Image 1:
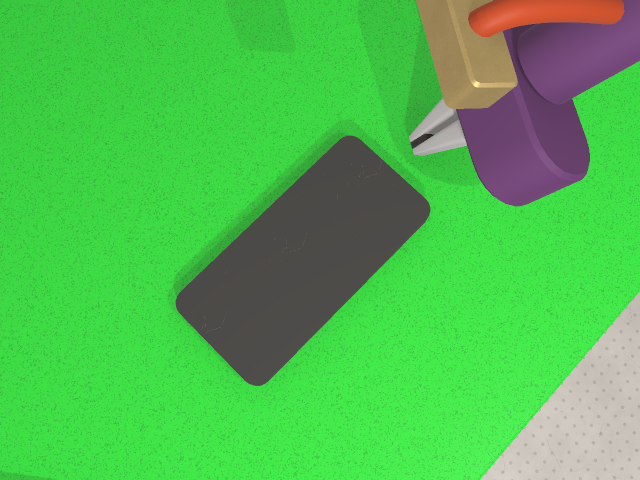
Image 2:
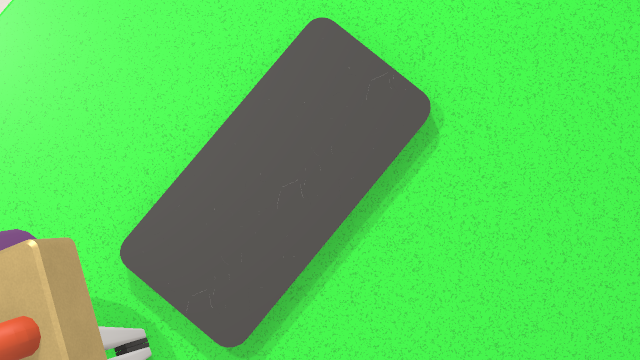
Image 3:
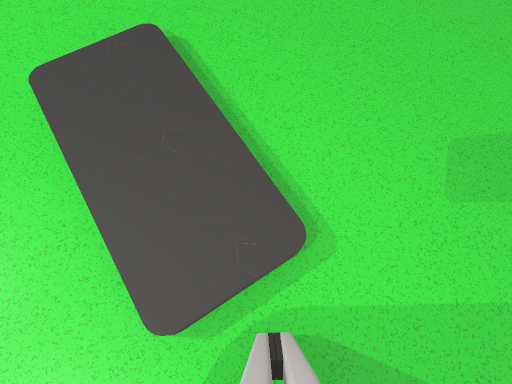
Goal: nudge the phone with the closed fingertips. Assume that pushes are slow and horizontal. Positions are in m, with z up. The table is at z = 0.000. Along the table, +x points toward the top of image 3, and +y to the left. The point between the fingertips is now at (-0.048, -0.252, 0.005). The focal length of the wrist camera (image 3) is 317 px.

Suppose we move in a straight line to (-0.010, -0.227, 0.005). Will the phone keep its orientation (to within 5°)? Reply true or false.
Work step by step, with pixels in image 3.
The push goes from (273, 341) to (217, 250).
In image 3, it goes mostly up.
The center of mass is at (156, 151).
The push's line passes through the center of mass.
Pushing up, through the center of mass, slides it with almost no turn.
Answer: true

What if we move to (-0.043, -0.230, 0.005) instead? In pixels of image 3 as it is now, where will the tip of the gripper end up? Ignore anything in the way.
(221, 330)
